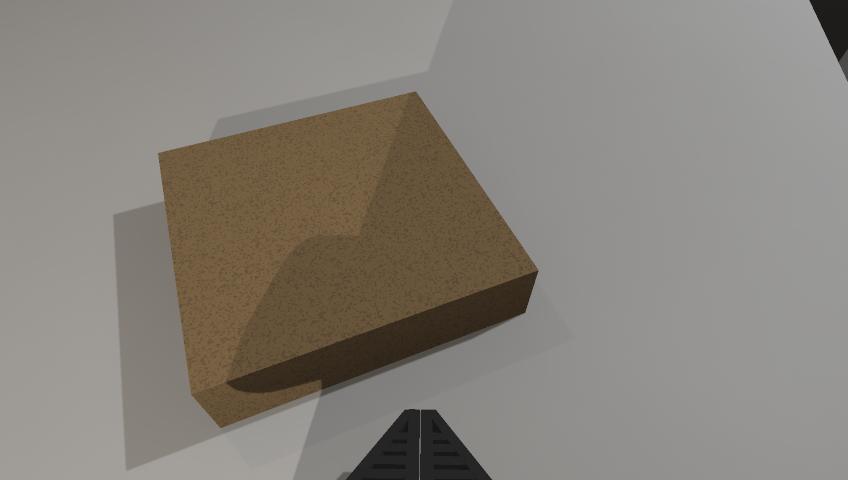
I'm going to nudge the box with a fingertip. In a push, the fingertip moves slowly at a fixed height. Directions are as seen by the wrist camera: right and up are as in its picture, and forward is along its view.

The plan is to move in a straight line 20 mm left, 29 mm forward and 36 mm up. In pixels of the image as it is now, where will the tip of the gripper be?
(363, 291)

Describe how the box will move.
It slides along with almost no turn.

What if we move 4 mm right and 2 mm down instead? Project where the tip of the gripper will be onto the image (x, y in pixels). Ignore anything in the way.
(433, 430)

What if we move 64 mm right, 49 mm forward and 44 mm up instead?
(583, 268)

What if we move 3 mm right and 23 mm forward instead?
(428, 400)

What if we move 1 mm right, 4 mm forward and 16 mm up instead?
(425, 365)

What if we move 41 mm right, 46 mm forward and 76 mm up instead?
(528, 184)

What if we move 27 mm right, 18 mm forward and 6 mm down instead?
(500, 421)

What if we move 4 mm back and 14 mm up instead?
(420, 381)
